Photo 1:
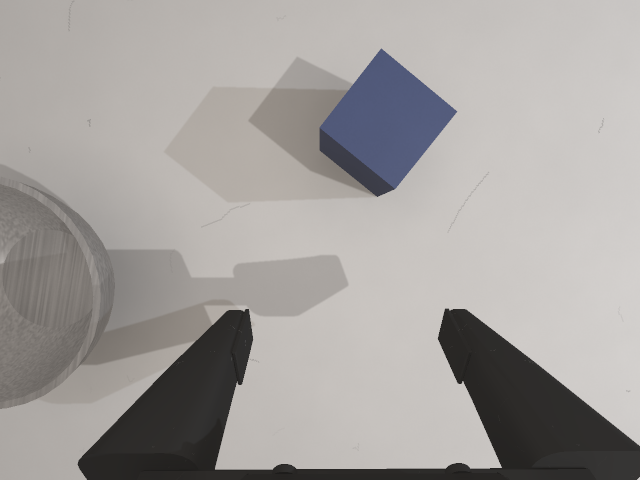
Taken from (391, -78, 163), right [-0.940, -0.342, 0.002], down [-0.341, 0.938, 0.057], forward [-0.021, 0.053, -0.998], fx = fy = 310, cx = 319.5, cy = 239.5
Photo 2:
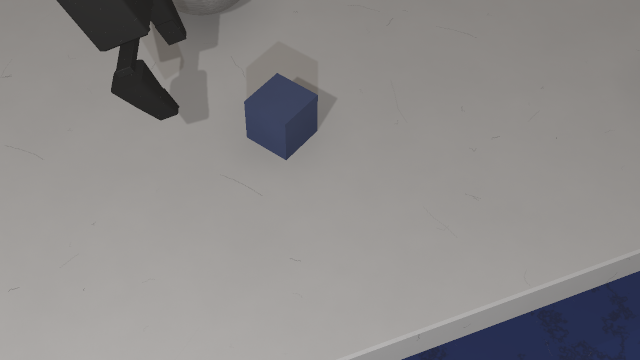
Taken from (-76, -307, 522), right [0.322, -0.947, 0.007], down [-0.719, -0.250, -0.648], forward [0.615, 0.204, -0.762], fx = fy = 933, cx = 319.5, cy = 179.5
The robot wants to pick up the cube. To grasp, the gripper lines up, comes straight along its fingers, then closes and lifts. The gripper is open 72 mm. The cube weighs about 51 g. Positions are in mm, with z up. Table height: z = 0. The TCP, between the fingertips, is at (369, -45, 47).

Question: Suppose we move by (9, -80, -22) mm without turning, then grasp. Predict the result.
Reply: It's held firmly, and lifts cleanly.

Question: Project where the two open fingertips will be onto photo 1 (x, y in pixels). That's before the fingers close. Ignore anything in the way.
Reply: (302, 131) and (467, 131)
